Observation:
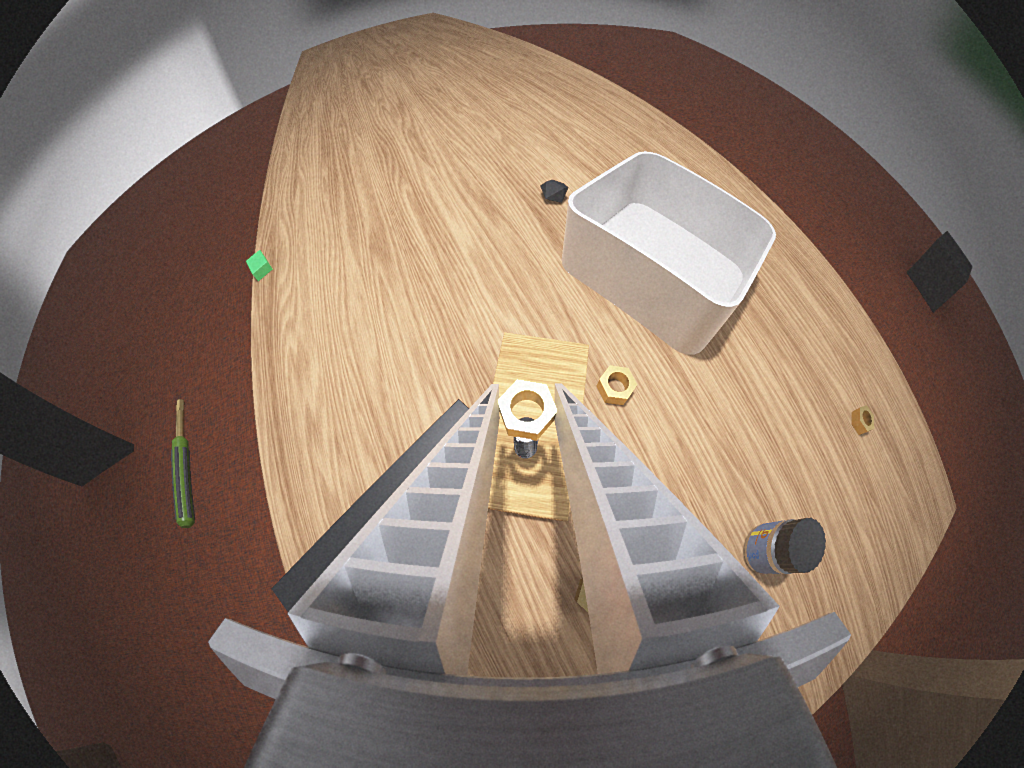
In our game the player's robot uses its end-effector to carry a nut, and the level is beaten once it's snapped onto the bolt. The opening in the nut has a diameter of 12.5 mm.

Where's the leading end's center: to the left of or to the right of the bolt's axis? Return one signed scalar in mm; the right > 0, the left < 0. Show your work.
Leading end at (526, 415), bolt at (526, 429)
Gap along the axis ≈ 16.6 mm
Pushed straight on, it lands at (526, 427)
Its miss has a component of 0.2 px to the right
Scale that way ≈ 2.32 px/mm
Offset = 0.2 / 2.32 = 0.1 mm
Final answer: 0.1
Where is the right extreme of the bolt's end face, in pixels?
(539, 429)
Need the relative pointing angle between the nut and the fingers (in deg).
40 deg
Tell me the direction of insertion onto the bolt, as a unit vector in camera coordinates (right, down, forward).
[0.03, 0.41, 0.91]
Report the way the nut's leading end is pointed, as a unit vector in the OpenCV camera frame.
[0.03, 0.41, 0.91]
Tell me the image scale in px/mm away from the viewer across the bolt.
2.2
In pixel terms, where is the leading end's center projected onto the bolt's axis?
(526, 416)
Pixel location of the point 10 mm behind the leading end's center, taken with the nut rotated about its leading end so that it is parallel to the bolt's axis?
(527, 406)
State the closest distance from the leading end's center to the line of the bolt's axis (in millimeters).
0.8 mm
